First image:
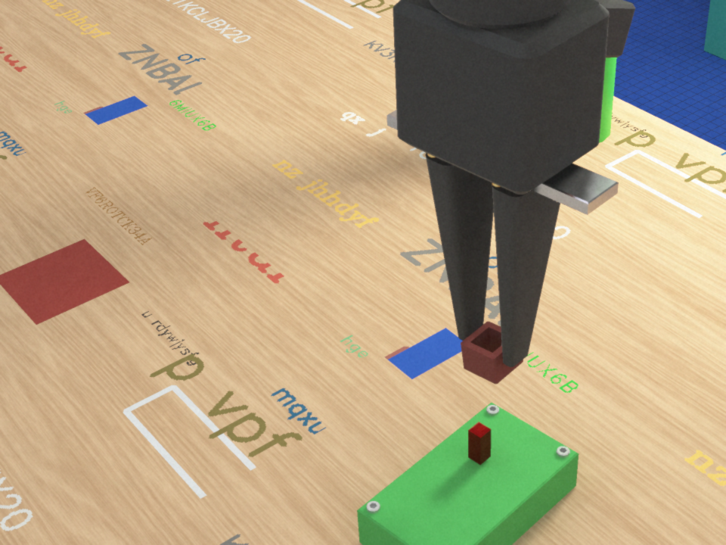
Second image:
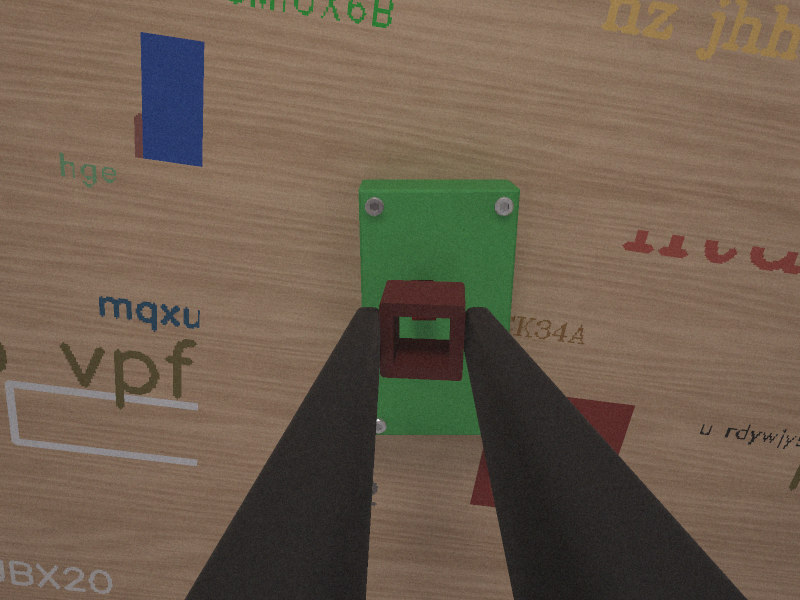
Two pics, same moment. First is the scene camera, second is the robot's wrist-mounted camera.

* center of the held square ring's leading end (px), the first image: (493,365)
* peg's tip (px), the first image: (479,427)
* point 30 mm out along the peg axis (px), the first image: (480,380)
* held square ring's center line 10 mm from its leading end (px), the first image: (491,348)
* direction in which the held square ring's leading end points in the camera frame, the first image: [0.15, 0.81, 0.57]
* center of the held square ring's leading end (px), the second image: (424,316)
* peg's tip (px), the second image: (424,311)
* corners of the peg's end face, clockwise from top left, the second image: (417,304), (431,304), (431,317), (417,317)
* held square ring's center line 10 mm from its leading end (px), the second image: (422,333)
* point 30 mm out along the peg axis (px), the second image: (428,351)
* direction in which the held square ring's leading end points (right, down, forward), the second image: [0.09, -0.40, 0.91]
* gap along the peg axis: 31.2 mm
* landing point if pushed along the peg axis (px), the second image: (420,278)
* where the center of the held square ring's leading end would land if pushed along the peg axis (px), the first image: (492,413)
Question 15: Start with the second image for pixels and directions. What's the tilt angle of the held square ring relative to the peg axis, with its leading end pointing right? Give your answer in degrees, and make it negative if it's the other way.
+6
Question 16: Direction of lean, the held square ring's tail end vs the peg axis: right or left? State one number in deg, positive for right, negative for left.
-6
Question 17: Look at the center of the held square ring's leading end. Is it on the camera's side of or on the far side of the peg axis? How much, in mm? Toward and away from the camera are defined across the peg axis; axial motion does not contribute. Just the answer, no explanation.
11.2 mm to the camera's side
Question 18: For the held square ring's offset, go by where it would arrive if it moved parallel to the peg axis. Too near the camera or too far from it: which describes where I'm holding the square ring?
Too near the camera.
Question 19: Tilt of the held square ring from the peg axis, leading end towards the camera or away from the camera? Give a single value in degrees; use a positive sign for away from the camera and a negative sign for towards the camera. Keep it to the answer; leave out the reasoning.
-2
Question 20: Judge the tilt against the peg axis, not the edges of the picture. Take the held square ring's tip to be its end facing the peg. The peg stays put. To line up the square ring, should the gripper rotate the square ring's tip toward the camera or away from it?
Rotate the tip 2° away from the camera.
